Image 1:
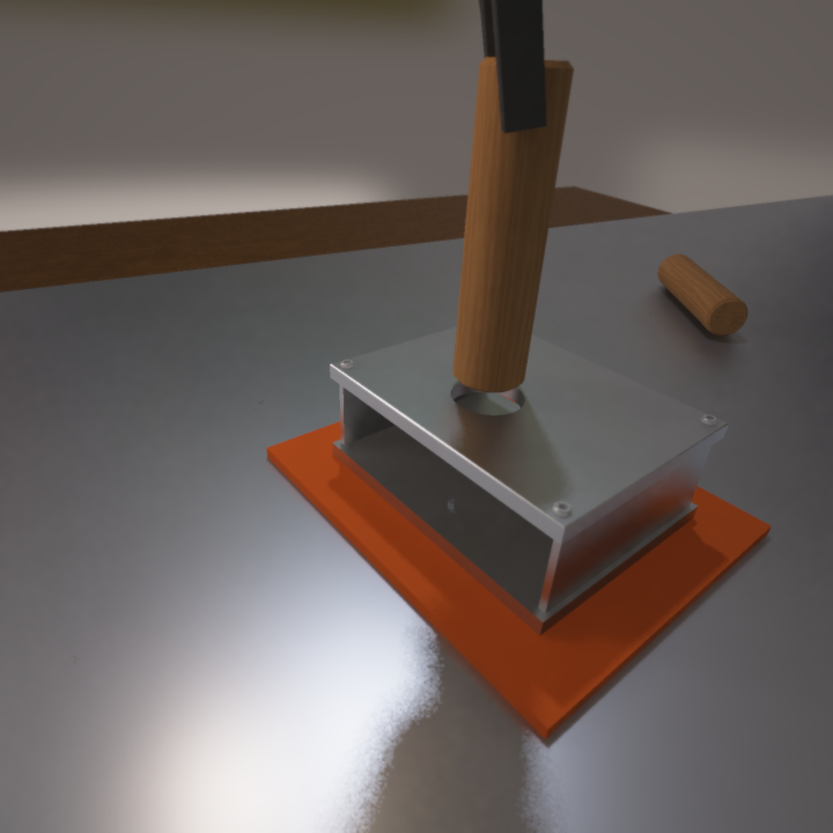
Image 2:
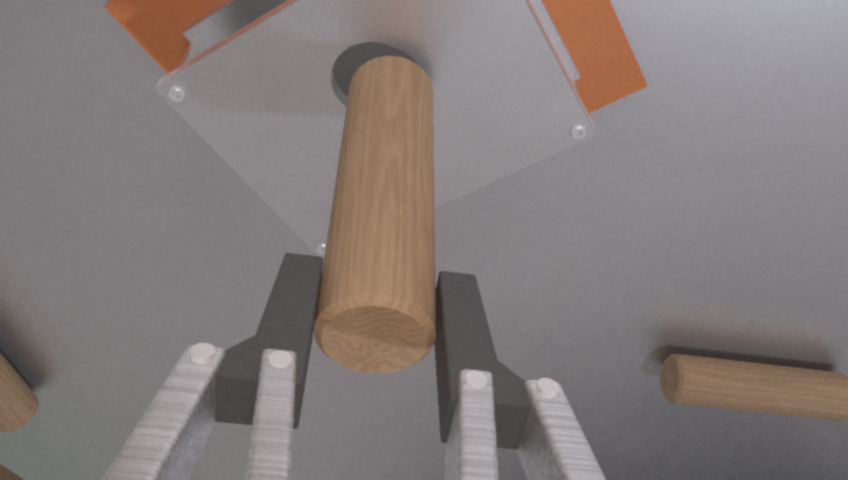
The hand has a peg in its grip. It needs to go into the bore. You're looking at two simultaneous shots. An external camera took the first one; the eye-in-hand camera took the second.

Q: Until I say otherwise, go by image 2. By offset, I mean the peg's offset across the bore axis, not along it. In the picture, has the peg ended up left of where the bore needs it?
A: No
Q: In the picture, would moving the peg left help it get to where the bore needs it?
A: Yes
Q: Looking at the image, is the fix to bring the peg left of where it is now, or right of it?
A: The fix is to bring it left.
